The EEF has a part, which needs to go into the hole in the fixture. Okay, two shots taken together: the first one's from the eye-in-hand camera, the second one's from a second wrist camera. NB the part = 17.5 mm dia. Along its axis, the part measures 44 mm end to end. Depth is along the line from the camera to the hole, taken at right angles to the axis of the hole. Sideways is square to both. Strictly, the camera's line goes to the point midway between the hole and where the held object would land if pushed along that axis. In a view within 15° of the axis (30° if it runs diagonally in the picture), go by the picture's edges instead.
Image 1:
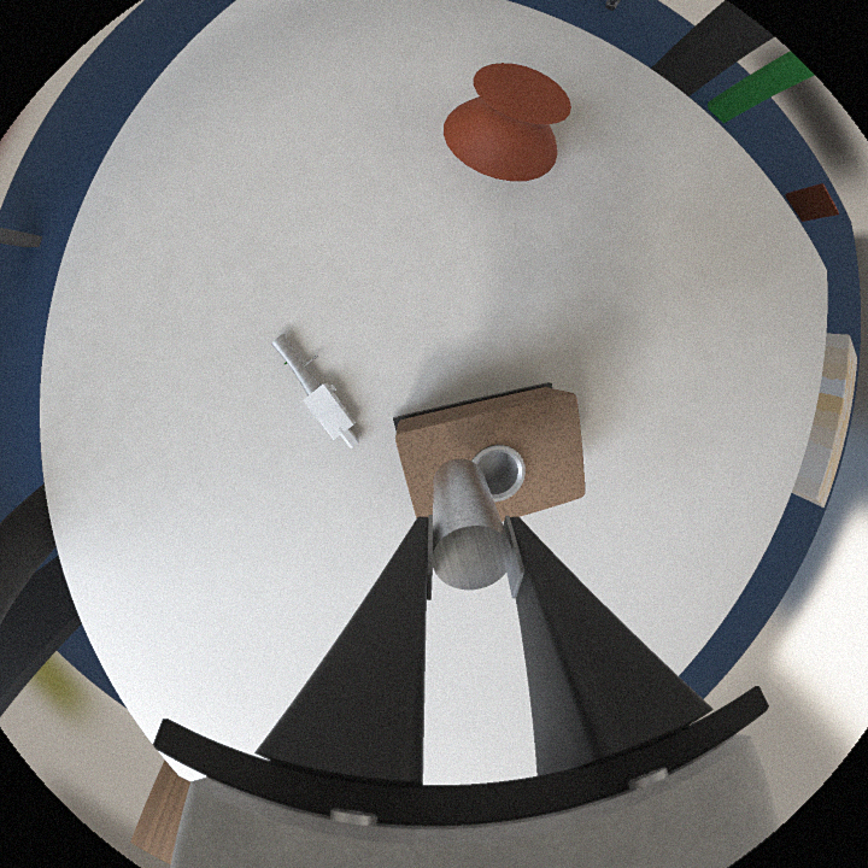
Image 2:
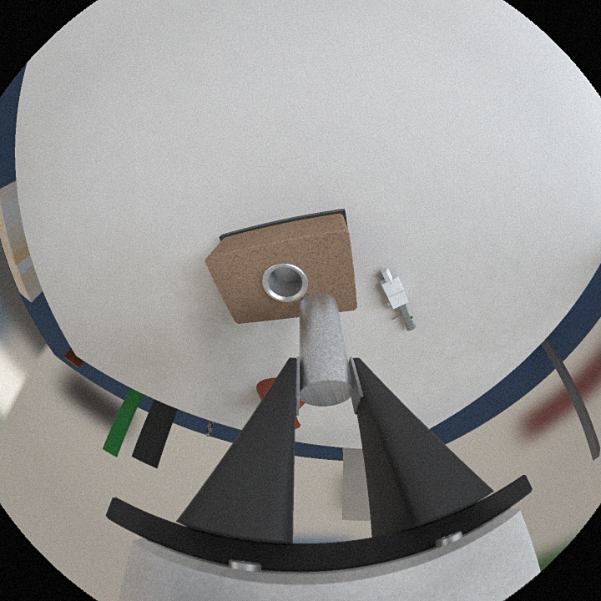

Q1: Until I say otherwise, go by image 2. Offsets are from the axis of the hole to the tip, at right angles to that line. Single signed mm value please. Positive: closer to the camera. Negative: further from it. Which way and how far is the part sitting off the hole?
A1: -1
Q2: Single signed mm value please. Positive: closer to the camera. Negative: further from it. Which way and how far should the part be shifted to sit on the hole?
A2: 1
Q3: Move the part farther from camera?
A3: No
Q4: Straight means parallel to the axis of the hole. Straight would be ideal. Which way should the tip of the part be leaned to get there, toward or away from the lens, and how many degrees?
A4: Toward the lens, 2°
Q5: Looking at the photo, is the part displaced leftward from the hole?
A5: No
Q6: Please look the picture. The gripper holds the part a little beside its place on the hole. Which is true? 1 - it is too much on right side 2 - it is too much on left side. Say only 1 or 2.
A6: 1
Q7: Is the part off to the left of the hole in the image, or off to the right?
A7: It's off to the right.
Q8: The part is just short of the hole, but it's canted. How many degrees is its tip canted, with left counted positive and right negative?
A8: +4°
